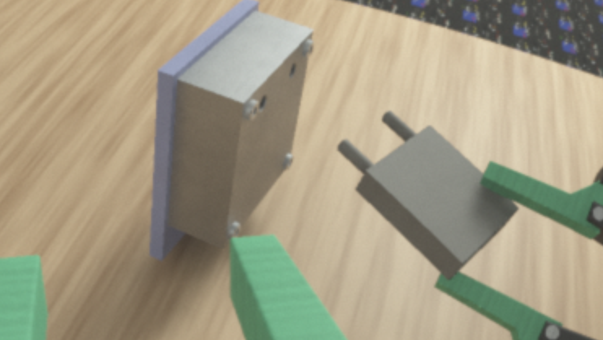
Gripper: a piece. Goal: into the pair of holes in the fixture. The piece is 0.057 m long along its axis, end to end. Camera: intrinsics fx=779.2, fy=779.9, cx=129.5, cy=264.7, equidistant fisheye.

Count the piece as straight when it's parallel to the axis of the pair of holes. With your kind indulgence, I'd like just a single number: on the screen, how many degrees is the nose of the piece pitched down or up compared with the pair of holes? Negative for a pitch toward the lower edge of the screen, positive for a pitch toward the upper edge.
+20.0°
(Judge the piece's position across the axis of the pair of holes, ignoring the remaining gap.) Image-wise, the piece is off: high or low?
Low
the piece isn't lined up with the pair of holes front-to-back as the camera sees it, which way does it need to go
forward, toward the camera
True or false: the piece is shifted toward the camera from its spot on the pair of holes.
False
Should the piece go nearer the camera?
Yes
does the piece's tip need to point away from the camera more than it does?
no
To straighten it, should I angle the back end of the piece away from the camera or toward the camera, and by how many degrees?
Away from the camera, 6.6 degrees
